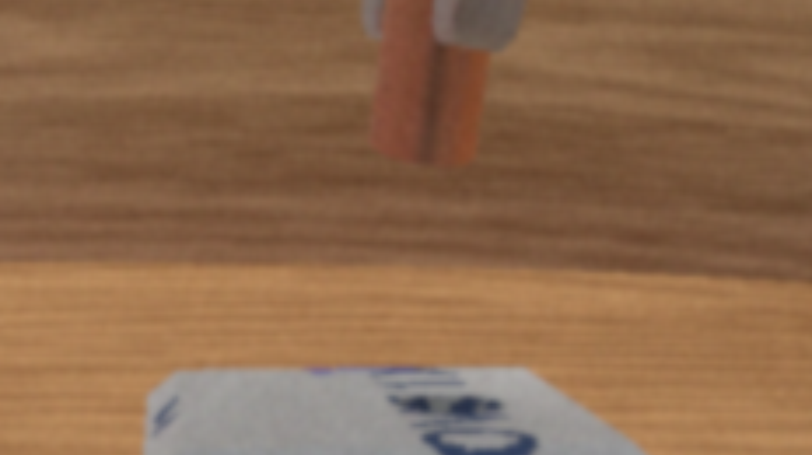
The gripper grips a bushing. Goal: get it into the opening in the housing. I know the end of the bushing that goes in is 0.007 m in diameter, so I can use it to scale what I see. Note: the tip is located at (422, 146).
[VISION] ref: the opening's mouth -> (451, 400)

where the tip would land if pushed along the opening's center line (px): (419, 389)
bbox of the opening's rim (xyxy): [395, 390, 508, 412]
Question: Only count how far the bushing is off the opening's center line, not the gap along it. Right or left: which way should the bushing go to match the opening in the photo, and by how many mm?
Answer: Right, 2.2 mm
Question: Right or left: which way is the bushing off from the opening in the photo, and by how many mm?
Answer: Left, 2.2 mm
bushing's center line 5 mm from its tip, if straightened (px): (422, 70)
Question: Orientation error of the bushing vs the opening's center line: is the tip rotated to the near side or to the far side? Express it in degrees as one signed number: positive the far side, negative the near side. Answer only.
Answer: 20
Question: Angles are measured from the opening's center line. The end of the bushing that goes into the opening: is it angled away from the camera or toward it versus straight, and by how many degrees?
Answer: Away from the camera, 20°
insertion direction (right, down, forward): [0.01, 0.97, 0.25]
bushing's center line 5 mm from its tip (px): (432, 74)
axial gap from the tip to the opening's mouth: 0.0162 m
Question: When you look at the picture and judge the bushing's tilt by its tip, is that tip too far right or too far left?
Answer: The tip is too far left.
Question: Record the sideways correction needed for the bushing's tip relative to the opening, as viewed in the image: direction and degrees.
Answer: Right, 7°
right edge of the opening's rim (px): (508, 402)
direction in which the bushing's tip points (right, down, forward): [-0.07, 0.82, 0.57]
